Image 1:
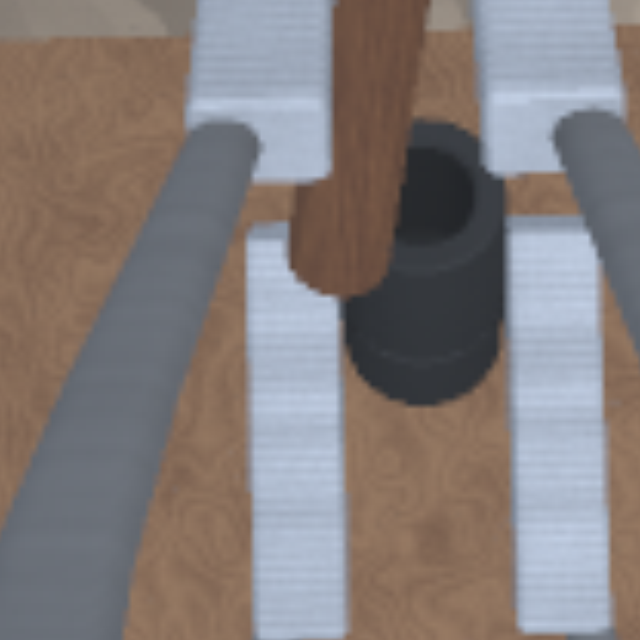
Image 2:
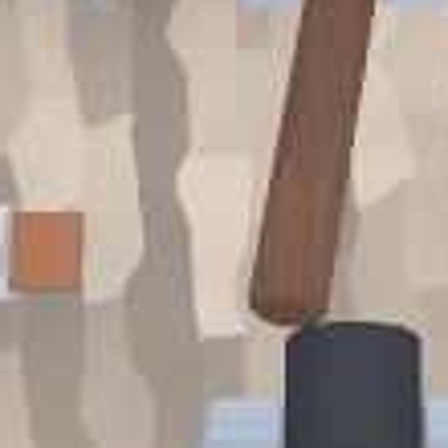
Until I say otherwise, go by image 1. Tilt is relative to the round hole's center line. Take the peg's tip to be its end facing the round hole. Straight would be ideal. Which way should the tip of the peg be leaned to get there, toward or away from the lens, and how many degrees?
Away from the lens, 10.1°
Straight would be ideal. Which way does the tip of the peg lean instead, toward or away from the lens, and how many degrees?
Toward the lens, 10.1°
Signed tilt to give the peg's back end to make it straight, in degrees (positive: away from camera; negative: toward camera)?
-10.1°
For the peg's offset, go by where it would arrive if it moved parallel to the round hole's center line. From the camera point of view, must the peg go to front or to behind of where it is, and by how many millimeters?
To behind, 7.7 mm
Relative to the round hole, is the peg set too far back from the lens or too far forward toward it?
Too far forward toward the lens, 7.7 mm.
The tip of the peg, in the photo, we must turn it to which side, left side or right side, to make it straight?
right
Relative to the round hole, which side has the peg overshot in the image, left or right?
Left
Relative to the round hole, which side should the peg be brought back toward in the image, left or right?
Right
